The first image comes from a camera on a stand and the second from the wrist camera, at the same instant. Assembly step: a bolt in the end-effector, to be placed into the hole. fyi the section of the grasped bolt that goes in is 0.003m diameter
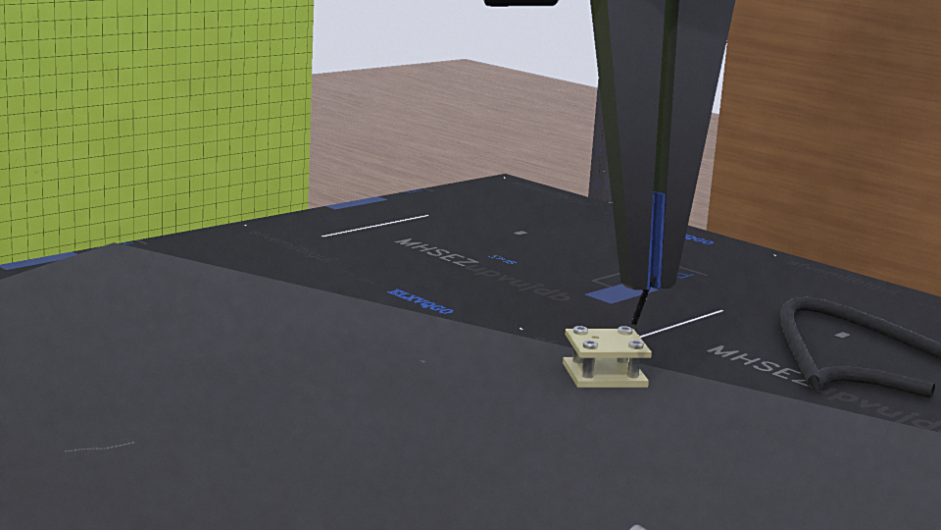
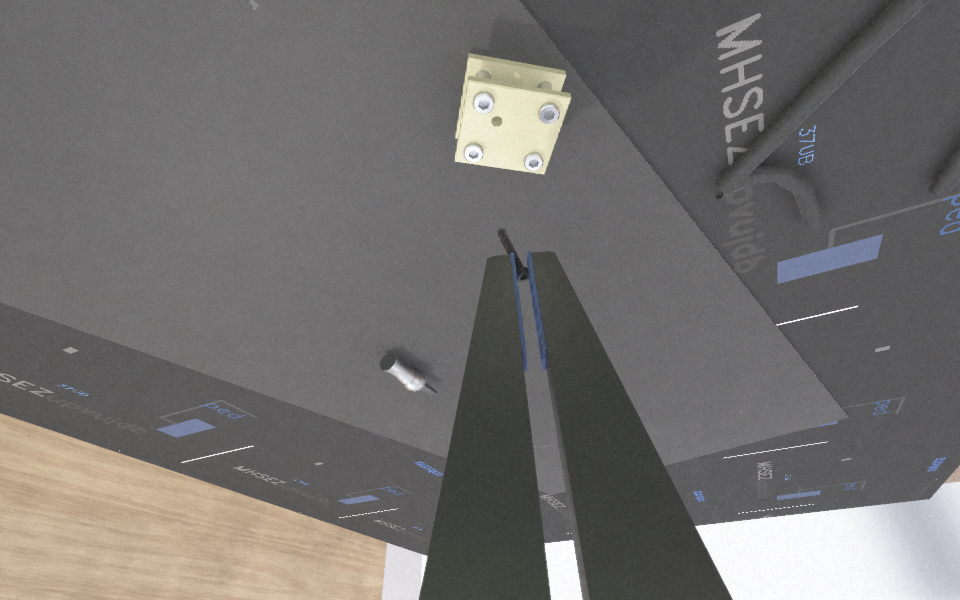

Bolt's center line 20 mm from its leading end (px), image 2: [521, 273]
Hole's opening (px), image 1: [595, 337]
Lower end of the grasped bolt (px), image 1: [633, 324]
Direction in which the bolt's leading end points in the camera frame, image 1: [-0.33, 0.93, 0.16]
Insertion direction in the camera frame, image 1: [-0.06, 0.95, 0.29]
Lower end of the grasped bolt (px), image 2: [500, 231]
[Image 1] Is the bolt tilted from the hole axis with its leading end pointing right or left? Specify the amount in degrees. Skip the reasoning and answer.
Left, 15°
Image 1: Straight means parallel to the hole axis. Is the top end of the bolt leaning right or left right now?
Right
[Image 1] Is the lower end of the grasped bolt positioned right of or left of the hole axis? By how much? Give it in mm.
Right, 16 mm
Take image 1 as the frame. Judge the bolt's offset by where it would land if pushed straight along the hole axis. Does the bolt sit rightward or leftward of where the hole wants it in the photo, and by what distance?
Rightward, 16 mm
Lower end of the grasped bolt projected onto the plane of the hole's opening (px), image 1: [629, 362]
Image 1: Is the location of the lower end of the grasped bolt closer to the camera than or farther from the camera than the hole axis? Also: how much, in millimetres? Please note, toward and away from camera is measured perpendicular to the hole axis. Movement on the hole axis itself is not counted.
Closer, 27 mm
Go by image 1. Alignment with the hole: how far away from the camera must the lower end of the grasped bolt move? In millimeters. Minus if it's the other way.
27
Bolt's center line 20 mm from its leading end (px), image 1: [650, 279]
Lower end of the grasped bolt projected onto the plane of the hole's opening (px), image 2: [499, 198]
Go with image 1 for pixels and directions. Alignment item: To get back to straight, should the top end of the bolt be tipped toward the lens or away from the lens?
The top end should be tipped 9° toward the lens.
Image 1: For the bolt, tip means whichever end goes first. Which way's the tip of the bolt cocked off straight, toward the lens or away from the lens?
Toward
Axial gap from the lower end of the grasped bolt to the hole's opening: 17 mm
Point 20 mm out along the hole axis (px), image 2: [499, 161]
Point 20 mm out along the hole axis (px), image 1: [599, 293]
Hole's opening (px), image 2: [496, 121]
